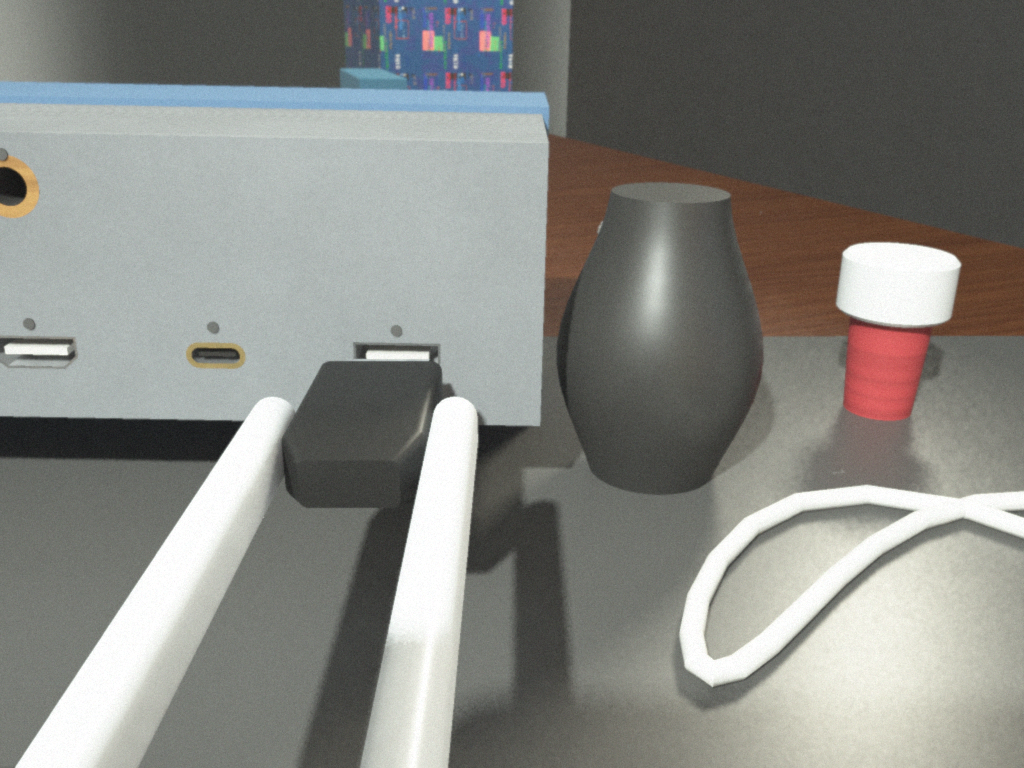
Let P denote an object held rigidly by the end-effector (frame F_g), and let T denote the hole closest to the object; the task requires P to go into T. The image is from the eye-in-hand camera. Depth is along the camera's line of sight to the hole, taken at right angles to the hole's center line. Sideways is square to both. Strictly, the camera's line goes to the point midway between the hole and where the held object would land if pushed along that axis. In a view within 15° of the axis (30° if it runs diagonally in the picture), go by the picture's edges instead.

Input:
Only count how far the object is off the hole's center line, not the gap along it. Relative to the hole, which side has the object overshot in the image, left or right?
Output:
Left
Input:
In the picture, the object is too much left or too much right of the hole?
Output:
Too much left
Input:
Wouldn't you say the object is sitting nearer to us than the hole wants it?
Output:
Yes
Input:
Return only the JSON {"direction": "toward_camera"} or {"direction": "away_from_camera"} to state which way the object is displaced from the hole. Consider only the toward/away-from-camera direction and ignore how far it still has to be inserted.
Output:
{"direction": "toward_camera"}
